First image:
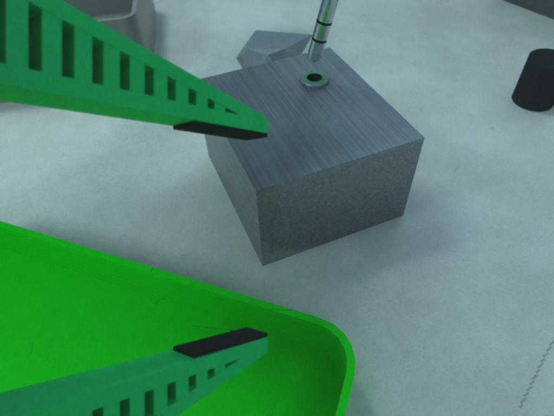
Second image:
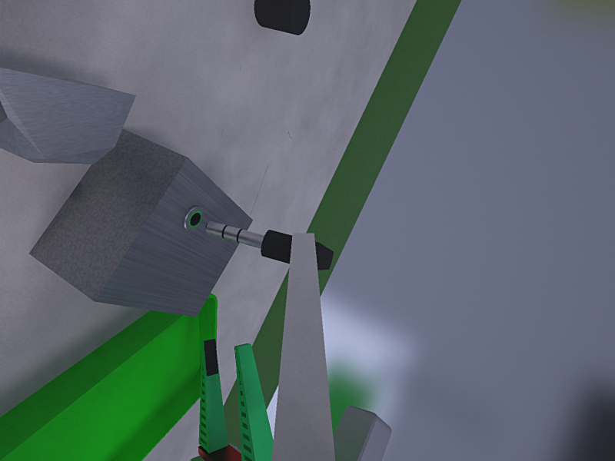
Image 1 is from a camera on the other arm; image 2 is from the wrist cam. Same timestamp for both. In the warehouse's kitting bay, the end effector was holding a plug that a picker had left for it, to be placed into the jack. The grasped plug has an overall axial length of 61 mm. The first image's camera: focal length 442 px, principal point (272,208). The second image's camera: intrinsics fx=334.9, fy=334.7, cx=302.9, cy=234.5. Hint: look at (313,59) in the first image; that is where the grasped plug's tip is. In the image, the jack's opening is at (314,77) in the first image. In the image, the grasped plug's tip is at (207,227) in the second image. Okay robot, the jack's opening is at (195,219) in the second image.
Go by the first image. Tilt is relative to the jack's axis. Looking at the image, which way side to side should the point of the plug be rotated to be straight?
Right
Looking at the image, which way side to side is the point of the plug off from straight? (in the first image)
Left
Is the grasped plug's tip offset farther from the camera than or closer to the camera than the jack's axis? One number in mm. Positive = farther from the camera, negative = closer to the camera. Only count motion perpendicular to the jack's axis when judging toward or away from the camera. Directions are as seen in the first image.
0
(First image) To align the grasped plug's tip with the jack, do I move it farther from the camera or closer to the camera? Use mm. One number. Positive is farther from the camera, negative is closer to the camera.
0
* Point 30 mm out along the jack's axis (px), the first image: (317,9)
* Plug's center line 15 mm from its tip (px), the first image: (323,25)
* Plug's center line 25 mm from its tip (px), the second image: (256,240)
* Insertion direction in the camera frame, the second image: [-0.85, -0.40, 0.33]
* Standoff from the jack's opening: 9 mm
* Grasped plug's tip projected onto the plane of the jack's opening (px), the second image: (194,219)
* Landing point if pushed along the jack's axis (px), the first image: (312,77)
